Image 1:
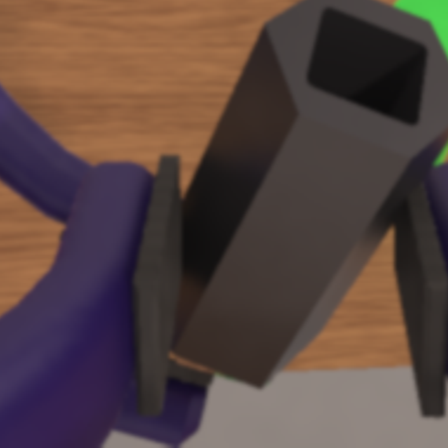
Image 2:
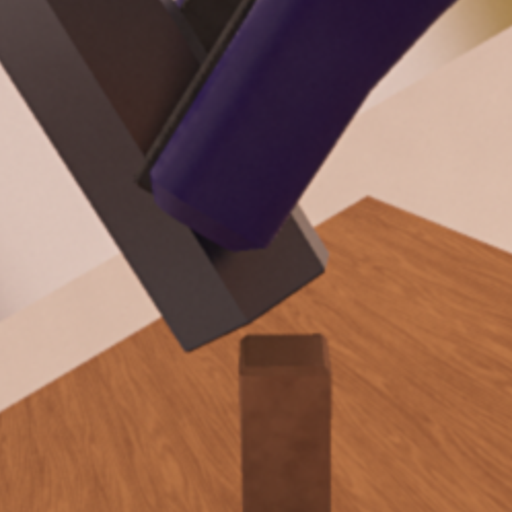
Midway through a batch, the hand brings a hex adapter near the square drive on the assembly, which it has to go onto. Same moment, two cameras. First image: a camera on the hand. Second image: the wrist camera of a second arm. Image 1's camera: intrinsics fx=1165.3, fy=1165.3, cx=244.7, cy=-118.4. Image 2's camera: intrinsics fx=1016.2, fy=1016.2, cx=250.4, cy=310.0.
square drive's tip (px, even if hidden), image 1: (227, 327)
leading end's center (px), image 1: (233, 302)
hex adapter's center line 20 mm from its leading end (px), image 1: (296, 192)
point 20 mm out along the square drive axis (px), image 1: (219, 320)
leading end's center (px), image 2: (260, 304)
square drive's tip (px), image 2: (284, 349)
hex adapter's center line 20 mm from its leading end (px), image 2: (155, 136)
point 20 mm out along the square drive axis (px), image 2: (282, 162)
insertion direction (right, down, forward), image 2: [0.02, 0.92, 0.38]
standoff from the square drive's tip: 5.1 mm
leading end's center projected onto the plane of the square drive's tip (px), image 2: (261, 349)
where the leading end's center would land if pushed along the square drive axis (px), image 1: (235, 305)
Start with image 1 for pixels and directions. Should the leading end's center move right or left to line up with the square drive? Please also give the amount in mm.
0.8 mm left
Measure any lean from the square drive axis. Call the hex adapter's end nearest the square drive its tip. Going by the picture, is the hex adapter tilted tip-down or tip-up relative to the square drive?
tip-down
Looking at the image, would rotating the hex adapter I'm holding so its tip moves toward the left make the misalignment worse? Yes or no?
Yes
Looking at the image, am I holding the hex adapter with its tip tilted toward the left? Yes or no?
Yes
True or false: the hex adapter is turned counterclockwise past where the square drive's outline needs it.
False
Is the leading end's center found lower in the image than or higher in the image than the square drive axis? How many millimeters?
2.3 mm higher
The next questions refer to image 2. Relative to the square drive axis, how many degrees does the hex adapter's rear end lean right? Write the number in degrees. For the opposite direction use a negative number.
-31
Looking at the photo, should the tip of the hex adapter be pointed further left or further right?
It should be pointed further left.
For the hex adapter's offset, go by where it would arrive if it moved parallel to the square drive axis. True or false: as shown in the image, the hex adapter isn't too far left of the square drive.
False
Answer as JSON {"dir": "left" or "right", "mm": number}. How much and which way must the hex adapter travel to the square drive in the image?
{"dir": "right", "mm": 2.4}
